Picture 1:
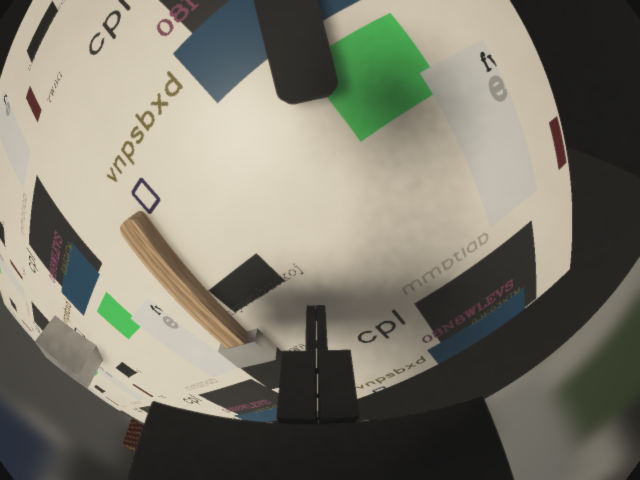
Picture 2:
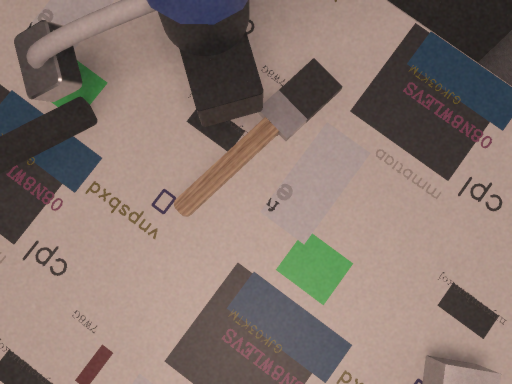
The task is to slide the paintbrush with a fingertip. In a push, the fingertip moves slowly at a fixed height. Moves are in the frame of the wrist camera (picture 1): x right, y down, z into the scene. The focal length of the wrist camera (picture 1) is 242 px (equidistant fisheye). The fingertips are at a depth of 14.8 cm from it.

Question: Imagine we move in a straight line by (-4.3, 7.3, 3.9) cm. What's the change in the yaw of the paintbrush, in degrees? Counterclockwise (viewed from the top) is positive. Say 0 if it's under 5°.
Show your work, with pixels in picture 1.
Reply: The push goes from (315, 311) to (268, 374).
In picture 1, it goes mostly down.
The center of mass is at (231, 335).
The push's line passes right of the center of mass.
Pushing down, right of the center of mass, turns it clockwise.
Answer: -17
